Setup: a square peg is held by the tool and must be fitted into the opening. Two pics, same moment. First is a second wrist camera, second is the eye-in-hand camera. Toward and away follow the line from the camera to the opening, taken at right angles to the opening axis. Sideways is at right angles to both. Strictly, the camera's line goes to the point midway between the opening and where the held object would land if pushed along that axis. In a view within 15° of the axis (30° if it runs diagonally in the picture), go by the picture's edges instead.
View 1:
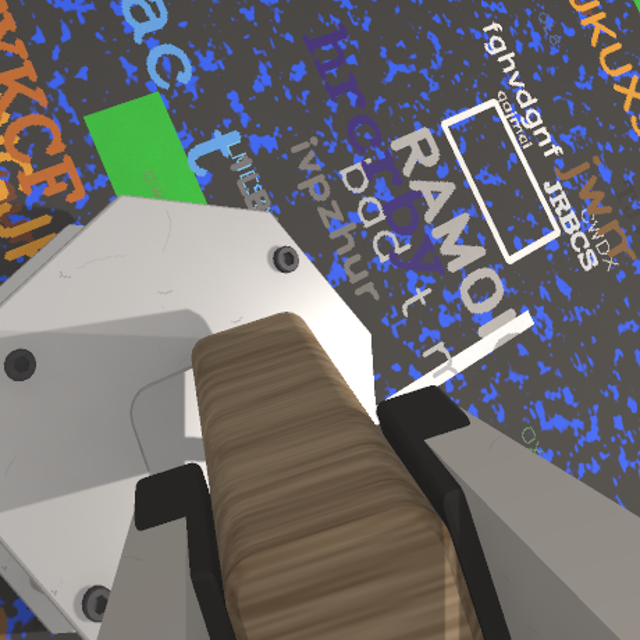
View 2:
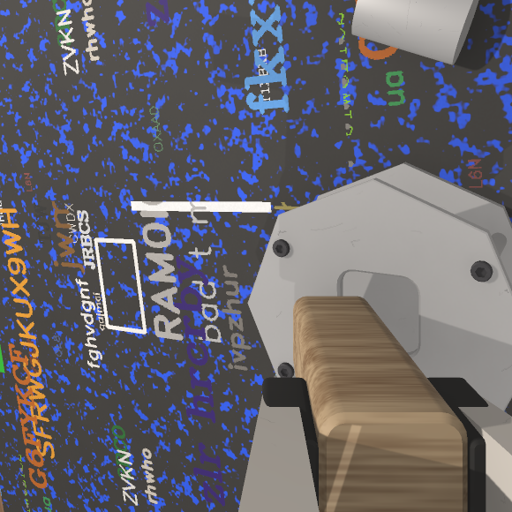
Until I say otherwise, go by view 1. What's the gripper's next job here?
Tilt the square peg's back end 18° toward the top of the picture and 25° to the far side, pivoting on its tip. Shift the square peg 10 mm toward the bottom of the picture and 10 mm to the near side. Then push it straight in.
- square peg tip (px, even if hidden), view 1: x=260, y=380
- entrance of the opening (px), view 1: x=203, y=436
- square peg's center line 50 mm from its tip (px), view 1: x=301, y=487
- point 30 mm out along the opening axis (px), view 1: x=286, y=437
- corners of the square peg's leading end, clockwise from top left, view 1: x=193, y=345, x=295, y=312, x=328, y=415, x=226, y=448
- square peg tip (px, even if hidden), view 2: x=331, y=333
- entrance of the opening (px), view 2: x=377, y=313
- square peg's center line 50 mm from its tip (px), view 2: x=356, y=395
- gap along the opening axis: 6 mm
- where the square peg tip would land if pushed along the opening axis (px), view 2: x=338, y=325
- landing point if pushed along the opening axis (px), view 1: x=244, y=381

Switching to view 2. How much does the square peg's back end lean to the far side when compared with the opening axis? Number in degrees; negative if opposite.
-26

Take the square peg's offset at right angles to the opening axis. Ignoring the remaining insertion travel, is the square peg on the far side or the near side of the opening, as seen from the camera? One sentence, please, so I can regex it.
It is on the far side.

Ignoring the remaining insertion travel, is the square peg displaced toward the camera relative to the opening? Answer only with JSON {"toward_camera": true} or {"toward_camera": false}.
{"toward_camera": false}
